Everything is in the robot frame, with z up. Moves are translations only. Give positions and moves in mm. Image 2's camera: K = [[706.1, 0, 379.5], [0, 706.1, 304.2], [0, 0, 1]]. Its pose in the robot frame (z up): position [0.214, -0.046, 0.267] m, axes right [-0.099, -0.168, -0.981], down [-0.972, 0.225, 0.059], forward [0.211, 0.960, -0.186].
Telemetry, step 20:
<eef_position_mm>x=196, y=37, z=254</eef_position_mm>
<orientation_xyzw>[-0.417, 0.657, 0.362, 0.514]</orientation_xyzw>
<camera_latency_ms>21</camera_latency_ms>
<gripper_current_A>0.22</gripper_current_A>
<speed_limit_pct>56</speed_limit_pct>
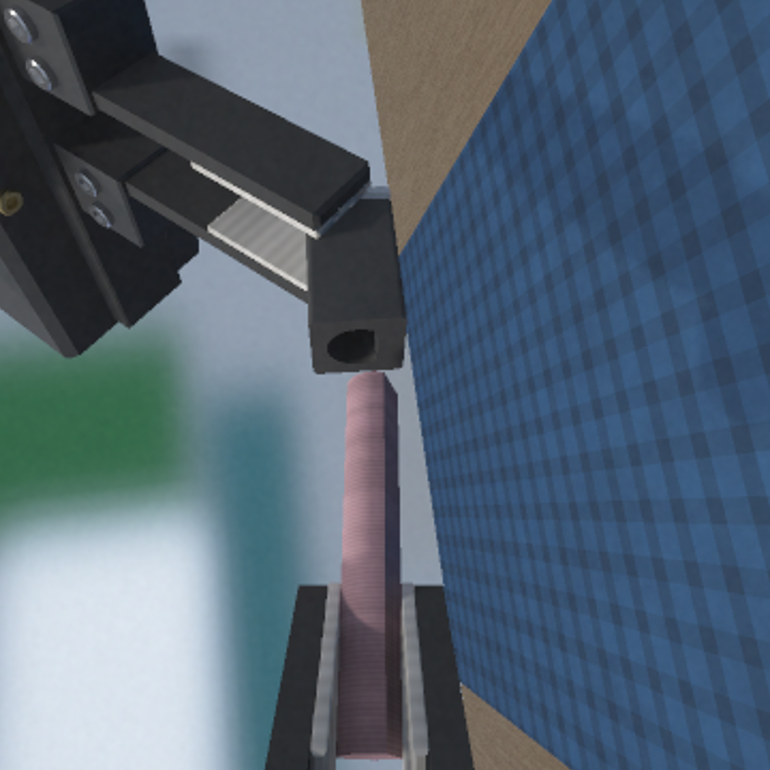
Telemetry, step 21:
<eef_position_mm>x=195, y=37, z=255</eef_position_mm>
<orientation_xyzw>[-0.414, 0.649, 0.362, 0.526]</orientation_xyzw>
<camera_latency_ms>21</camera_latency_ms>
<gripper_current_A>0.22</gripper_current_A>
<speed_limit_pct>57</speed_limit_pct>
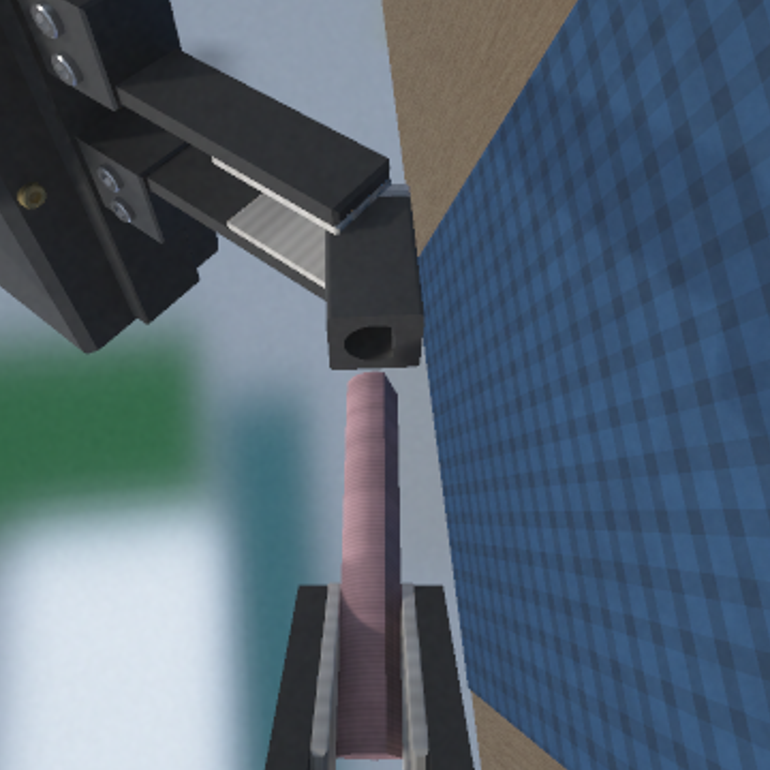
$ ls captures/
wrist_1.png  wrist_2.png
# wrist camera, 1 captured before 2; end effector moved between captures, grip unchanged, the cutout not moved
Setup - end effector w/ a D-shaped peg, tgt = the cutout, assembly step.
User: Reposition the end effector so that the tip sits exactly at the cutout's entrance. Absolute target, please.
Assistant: x=200, y=35, z=255
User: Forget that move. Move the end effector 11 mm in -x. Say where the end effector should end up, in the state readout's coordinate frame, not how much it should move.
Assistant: x=184, y=37, z=255
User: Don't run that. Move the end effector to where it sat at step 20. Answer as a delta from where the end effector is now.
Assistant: x=1, y=0, z=-1
